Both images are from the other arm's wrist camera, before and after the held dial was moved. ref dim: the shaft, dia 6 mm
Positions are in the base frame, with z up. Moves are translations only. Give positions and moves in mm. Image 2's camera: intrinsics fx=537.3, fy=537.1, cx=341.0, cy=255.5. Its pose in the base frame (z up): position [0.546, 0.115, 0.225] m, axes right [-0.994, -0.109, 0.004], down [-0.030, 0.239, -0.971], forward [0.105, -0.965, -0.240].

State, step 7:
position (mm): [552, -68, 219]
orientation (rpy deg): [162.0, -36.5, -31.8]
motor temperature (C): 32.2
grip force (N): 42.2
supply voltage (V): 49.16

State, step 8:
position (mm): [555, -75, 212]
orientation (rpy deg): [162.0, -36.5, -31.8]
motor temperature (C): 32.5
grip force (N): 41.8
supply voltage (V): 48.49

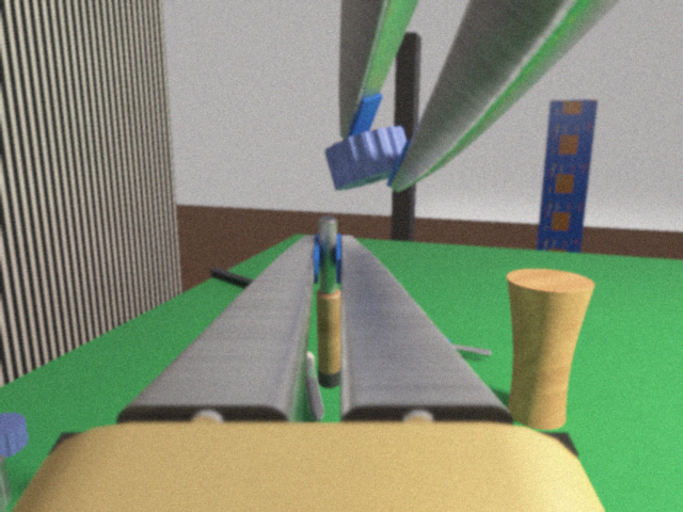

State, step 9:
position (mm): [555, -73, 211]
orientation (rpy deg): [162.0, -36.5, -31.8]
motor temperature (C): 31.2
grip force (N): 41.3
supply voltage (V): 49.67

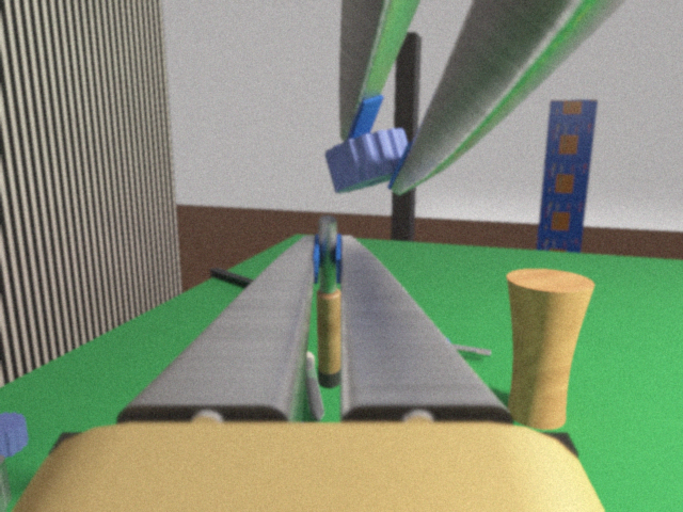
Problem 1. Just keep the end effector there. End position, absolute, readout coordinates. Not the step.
[555, -73, 211]
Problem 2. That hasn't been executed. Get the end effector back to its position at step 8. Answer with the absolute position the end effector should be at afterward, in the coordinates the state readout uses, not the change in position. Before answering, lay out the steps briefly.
Now at [555, -73, 211]
Move by [0, -2, 1]
x: 555 + 0 = 555
y: -73 - 2 = -75
z: 211 + 1 = 212
Answer: [555, -75, 212]
